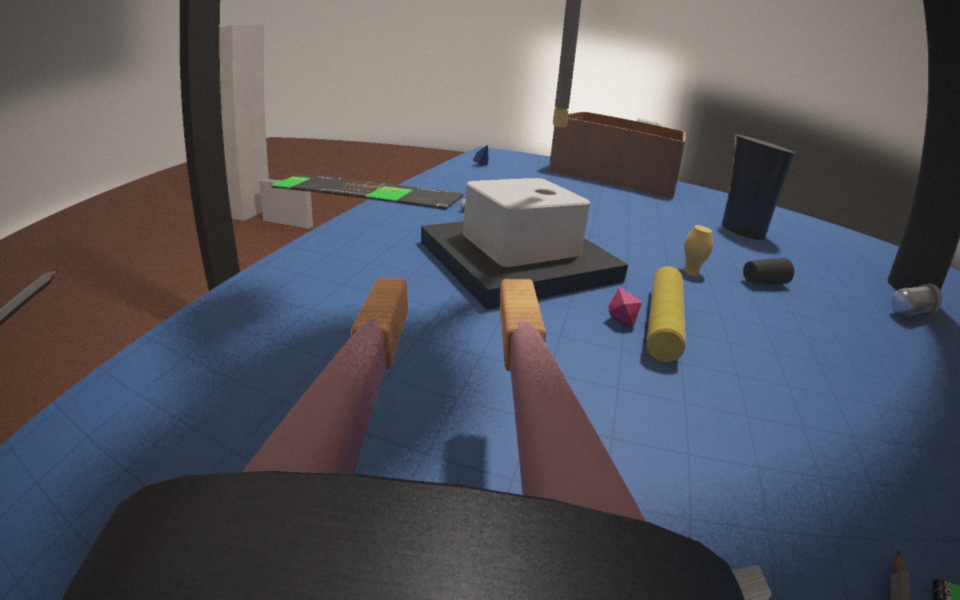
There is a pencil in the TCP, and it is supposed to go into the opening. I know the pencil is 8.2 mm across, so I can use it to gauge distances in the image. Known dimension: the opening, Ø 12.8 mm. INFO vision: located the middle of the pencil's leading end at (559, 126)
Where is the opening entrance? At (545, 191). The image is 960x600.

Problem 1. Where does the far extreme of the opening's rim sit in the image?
(545, 189)
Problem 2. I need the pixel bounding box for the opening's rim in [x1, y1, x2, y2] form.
[534, 188, 556, 194]
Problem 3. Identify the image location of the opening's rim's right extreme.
(556, 193)
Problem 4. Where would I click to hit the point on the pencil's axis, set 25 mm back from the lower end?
(564, 82)
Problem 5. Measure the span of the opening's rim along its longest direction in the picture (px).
22
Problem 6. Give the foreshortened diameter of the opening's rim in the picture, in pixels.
6
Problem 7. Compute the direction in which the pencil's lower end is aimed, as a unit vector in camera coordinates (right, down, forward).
[-0.08, 0.87, 0.48]
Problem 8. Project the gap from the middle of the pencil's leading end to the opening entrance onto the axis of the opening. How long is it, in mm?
39 mm
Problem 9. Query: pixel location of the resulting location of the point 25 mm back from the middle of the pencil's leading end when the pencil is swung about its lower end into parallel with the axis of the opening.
(564, 82)
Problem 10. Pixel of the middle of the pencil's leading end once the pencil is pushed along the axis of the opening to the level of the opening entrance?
(550, 193)
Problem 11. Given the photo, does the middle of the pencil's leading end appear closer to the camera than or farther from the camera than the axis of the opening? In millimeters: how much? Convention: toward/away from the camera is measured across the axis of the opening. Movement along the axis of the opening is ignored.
Unclear from this view: probably between 4 mm closer and 6 mm farther. I'd look again from closer, or from another side.
